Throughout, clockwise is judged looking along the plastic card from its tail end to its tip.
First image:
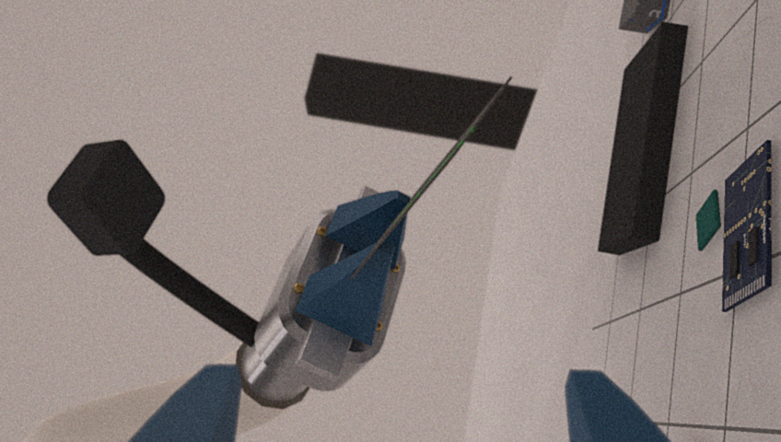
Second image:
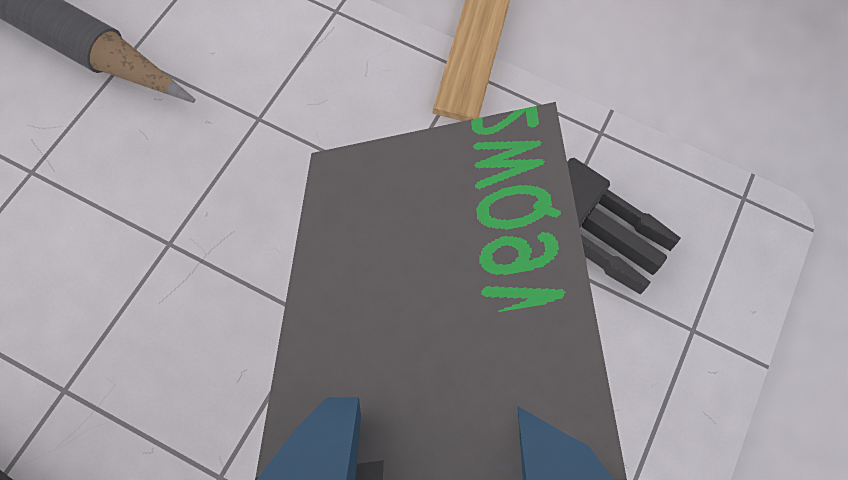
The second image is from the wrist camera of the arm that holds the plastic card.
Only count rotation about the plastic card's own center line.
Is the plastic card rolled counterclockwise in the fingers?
yes
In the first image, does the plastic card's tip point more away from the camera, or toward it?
toward
